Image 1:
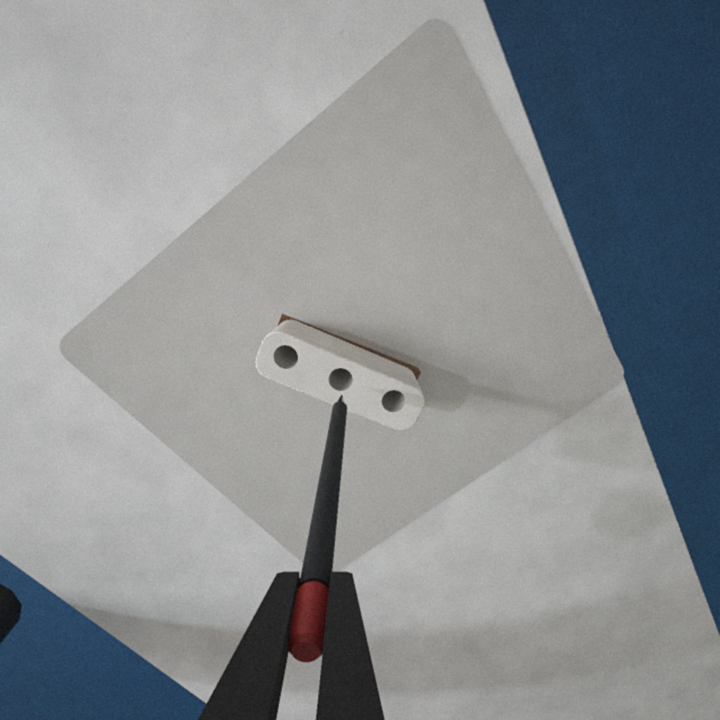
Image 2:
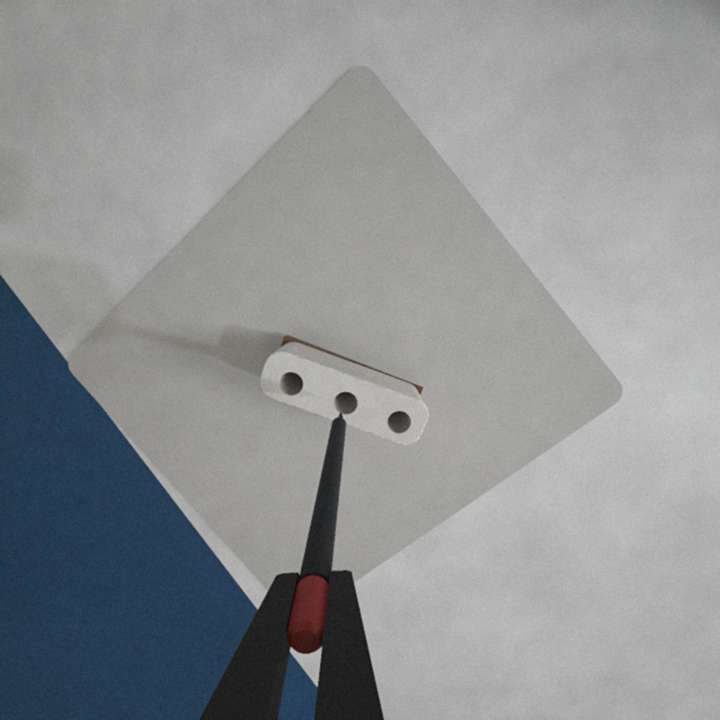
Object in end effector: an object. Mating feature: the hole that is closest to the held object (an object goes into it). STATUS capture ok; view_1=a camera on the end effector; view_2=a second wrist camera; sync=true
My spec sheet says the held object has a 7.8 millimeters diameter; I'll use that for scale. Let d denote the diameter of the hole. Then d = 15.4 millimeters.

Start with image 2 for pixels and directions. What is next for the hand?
It's lined up and straight, so guide it straight in.
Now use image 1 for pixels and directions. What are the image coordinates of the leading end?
(341, 395)
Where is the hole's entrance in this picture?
(340, 379)
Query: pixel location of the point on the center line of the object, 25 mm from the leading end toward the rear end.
(339, 414)
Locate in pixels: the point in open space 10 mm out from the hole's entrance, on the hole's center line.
(339, 385)
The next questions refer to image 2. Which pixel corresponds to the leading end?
(340, 413)
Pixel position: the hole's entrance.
(345, 403)
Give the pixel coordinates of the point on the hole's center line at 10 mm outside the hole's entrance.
(345, 408)
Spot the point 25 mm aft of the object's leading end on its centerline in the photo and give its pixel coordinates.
(338, 429)
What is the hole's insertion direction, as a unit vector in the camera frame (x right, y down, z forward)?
[0.00, -0.19, 0.98]
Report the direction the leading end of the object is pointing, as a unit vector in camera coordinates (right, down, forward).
[0.00, -0.19, 0.98]
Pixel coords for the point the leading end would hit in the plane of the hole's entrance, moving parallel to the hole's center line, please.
(342, 401)
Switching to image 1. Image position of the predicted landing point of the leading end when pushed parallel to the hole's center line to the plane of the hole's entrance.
(343, 381)
